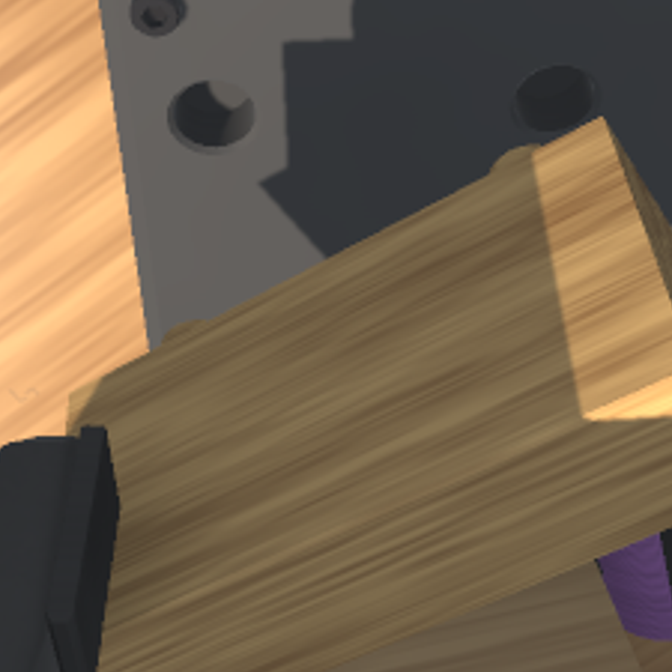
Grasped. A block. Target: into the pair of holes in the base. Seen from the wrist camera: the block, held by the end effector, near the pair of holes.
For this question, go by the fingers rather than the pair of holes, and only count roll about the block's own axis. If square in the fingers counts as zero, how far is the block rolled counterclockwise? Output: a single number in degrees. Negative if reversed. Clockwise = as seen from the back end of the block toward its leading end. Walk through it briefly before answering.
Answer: Across its leading end, its midline runs from [169, 358] to [562, 156]
Square in the fingers, that would run from [124, 273] to [584, 250]
So it's rolled about 32° counterclockwise
So: 32

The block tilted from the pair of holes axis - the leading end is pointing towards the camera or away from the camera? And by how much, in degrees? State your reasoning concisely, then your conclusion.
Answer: If it were straight, the block would be seen about 43° from end-on
It's seen about 41° from end-on
Its back end leans 43 - 41 = 2° towards the camera, so its leading end points away from the camera
So: Away, 2 deg

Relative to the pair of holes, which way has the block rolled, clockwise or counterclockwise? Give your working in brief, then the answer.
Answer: Across its leading end, its midline runs from [169, 358] to [562, 156]
Matched to the pair of holes, that would run from [124, 274] to [584, 250]
So it's rolled about 31° counterclockwise
So: Counterclockwise
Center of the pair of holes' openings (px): [386, 110]
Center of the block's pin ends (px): [356, 262]
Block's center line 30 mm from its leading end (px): [388, 524]
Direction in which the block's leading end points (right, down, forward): [-0.08, -0.66, 0.75]
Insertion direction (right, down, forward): [-0.07, -0.68, 0.73]
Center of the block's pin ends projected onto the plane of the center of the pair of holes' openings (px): [340, 118]
